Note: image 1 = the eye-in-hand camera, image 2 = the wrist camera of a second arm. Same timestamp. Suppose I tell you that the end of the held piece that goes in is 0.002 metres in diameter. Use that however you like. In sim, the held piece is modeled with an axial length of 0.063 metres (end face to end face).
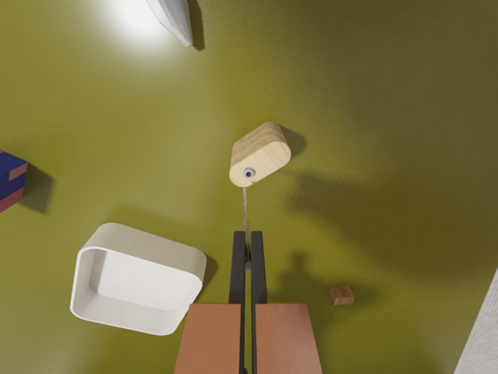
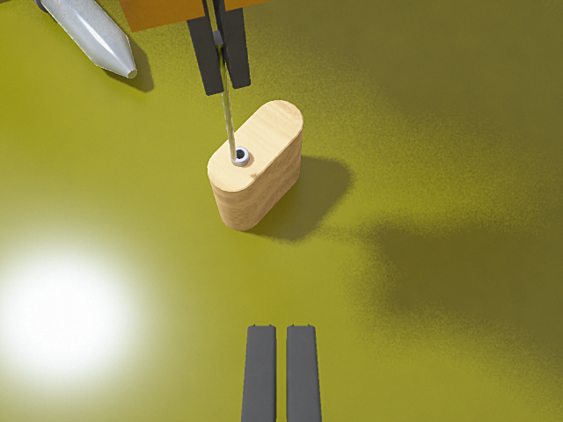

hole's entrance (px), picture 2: (239, 154)
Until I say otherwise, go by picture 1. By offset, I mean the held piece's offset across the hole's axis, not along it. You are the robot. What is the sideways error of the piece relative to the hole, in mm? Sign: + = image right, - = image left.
-2.7 mm
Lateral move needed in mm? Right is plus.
2.7 mm
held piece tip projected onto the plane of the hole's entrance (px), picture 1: (244, 181)
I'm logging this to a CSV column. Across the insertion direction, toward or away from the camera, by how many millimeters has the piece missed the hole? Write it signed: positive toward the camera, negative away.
-5.2
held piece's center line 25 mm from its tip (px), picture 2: (229, 122)
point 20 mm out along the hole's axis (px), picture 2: (235, 126)
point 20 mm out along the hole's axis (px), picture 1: (249, 191)
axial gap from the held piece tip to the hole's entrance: 5.8 mm
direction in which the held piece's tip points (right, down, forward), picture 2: [-0.01, 0.39, 0.92]
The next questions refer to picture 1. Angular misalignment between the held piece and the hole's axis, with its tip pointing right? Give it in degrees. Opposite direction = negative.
-1.4
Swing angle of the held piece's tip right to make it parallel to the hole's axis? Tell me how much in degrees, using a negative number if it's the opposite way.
1.4
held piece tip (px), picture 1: (244, 186)
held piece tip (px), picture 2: (234, 161)
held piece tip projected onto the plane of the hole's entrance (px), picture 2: (235, 168)
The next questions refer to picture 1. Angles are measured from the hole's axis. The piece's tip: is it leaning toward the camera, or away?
away
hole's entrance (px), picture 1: (248, 174)
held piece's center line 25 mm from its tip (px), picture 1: (245, 209)
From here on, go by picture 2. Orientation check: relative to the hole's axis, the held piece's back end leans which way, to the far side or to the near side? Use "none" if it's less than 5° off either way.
none
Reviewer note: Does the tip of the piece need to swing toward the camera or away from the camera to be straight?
The tip needs to swing 2.1° away from the camera.
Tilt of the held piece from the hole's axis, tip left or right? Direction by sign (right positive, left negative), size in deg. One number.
-1.2
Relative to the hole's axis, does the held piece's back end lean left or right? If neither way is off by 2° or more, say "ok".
ok
